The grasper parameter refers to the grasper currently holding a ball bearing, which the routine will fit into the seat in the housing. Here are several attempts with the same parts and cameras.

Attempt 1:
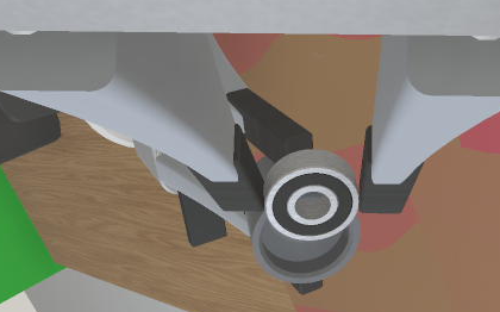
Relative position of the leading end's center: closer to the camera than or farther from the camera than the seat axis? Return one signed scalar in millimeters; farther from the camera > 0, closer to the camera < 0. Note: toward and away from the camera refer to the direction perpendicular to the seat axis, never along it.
-15.1

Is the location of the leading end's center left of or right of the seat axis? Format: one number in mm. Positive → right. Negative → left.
4.8
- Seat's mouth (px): [307, 239]
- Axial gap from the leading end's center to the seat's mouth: 3.3 mm

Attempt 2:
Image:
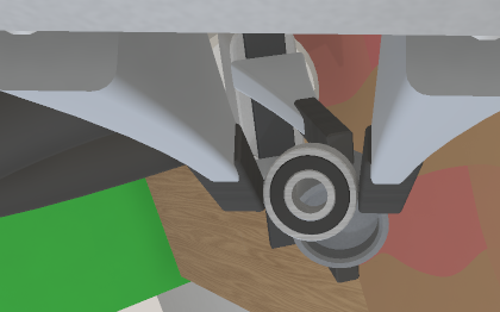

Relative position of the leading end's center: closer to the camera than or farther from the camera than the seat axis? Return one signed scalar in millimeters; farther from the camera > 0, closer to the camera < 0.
-20.2

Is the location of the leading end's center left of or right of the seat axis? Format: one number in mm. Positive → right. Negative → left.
-7.1
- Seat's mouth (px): [339, 225]
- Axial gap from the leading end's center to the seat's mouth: 21.9 mm
